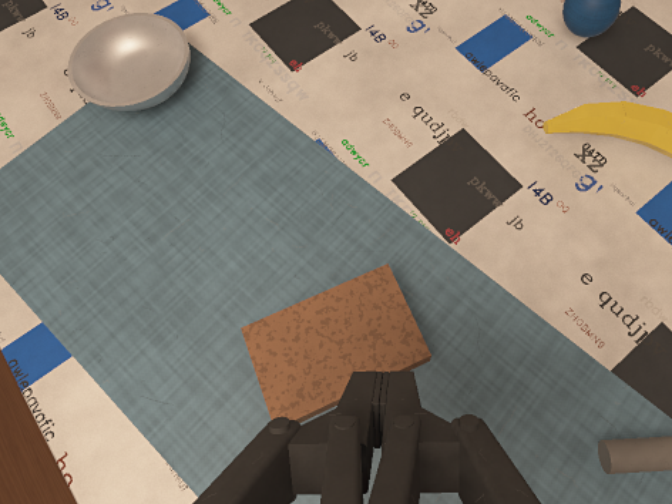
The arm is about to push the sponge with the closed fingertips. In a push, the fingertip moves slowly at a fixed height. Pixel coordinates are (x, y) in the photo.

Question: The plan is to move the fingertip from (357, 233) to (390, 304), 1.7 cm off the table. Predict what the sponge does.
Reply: It slides, and turns clockwise by about 30° (seen from above).
